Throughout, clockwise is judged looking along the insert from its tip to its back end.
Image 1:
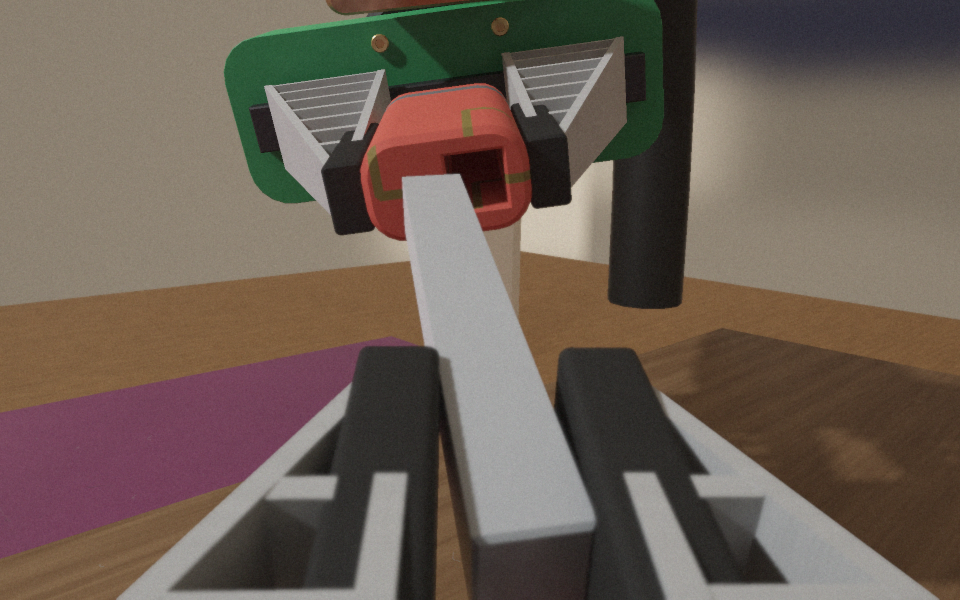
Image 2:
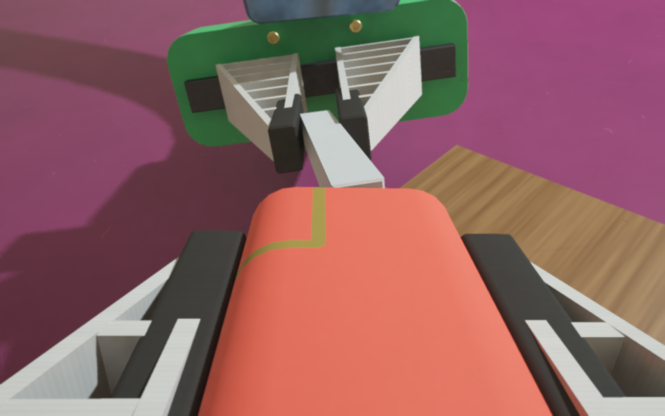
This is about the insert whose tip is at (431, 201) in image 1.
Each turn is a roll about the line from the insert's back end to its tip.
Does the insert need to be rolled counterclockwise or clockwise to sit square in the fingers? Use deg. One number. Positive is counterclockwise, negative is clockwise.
+2
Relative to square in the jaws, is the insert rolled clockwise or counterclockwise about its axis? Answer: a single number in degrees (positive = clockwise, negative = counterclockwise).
+2
